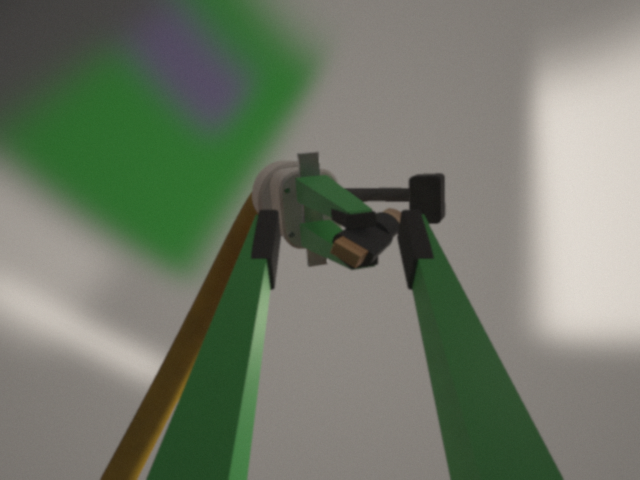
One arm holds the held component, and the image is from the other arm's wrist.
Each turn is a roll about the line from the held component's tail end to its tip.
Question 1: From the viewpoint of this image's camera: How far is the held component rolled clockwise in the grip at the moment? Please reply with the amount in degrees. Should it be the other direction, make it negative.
29
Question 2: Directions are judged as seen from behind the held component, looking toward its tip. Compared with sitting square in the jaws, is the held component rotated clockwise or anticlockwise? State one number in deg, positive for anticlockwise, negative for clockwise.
29
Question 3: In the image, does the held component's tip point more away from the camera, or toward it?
toward
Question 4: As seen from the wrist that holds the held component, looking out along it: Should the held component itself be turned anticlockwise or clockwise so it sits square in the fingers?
clockwise
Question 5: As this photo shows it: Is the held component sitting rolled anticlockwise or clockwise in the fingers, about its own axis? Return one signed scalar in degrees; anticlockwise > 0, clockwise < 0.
-29
